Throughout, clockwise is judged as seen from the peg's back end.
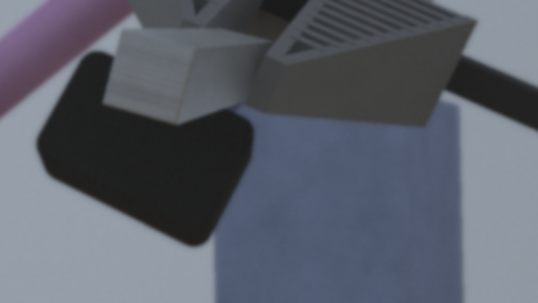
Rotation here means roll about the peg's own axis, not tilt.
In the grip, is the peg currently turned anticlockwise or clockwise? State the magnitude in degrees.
10° clockwise
